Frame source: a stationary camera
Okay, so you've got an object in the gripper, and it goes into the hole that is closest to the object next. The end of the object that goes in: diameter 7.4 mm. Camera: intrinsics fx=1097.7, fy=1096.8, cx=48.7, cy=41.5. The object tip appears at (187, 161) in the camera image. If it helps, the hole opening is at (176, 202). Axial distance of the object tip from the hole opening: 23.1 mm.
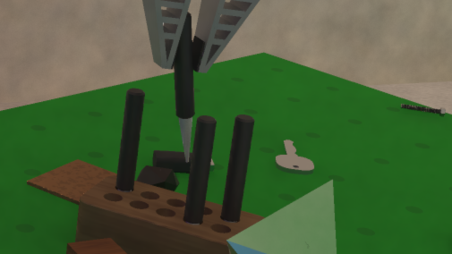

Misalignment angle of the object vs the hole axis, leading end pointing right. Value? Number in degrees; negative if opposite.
9
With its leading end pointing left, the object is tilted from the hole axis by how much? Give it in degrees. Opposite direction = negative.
-9
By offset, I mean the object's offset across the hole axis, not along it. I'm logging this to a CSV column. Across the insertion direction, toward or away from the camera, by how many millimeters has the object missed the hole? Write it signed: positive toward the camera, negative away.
-2
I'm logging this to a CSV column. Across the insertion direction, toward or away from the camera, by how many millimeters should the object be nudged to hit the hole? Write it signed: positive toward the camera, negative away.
2
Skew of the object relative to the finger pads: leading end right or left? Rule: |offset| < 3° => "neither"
Right
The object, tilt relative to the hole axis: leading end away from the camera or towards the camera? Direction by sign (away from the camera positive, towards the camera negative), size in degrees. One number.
4
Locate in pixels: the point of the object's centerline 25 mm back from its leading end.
(185, 117)
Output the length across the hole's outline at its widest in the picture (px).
20
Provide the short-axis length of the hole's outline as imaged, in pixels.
8
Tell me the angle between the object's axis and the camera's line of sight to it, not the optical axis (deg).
64
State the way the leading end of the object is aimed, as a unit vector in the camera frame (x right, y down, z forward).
[0.08, 0.94, 0.32]
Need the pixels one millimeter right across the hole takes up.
1.9
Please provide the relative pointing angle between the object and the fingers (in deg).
17
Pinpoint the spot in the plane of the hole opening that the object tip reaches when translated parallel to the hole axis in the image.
(181, 202)
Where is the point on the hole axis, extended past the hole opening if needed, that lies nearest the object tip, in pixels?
(181, 162)
